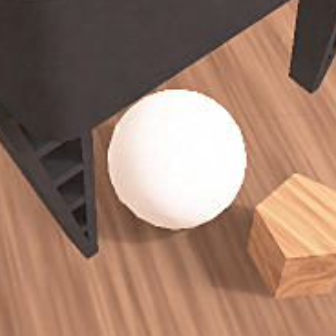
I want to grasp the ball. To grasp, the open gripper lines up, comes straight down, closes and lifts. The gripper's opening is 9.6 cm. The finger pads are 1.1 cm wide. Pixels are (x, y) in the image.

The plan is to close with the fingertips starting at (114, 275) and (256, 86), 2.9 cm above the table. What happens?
It's held firmly, and lifts cleanly.
